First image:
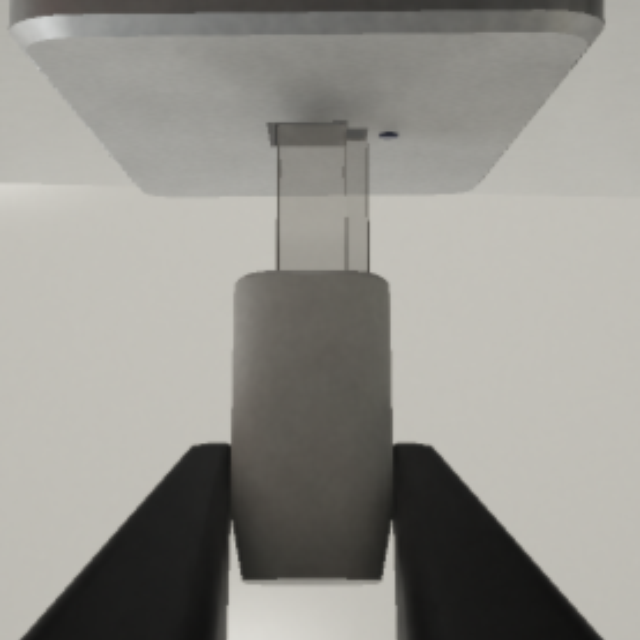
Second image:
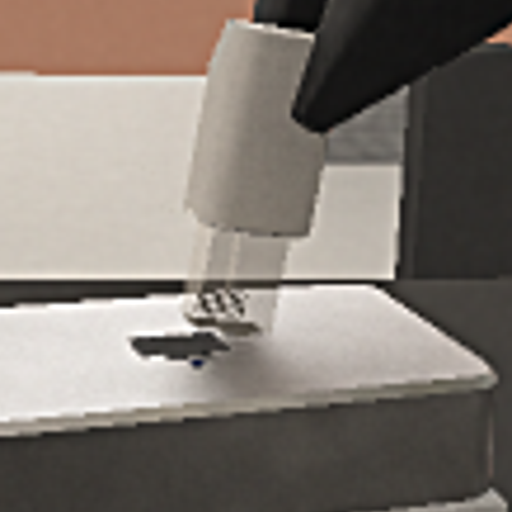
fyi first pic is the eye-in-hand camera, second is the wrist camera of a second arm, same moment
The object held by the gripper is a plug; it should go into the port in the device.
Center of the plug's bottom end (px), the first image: (311, 145)
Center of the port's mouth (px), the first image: (307, 134)
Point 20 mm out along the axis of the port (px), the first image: (309, 325)
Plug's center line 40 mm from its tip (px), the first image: (311, 560)
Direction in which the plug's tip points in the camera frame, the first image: [0.00, -0.94, 0.33]
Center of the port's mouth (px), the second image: (177, 344)
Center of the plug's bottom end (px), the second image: (225, 325)
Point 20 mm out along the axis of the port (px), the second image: (181, 206)
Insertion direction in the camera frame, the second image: [-0.03, 0.95, 0.31]
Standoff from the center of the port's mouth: 2.4 mm
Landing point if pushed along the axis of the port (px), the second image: (224, 341)
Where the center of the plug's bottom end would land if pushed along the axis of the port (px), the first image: (311, 121)

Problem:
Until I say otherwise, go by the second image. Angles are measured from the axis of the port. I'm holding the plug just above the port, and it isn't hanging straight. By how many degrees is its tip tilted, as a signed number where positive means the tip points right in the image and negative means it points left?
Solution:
-9°

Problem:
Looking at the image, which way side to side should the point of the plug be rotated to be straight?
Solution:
Right

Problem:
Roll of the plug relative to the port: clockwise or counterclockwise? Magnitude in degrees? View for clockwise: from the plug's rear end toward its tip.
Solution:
0 degrees

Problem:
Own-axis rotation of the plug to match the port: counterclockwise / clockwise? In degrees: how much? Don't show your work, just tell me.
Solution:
0 degrees

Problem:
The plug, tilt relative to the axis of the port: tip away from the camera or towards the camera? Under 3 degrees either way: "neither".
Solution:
Towards

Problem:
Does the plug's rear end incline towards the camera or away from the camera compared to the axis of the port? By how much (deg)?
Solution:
Away, 4 degrees

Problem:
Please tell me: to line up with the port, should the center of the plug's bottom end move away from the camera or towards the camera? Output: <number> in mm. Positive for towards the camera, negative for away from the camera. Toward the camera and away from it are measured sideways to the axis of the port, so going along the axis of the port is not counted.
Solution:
1.8

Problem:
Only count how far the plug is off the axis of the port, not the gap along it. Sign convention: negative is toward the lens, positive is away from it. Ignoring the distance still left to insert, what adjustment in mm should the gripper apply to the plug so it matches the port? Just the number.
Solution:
-1.8

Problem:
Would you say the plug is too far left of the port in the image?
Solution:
No

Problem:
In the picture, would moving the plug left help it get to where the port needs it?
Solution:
Yes
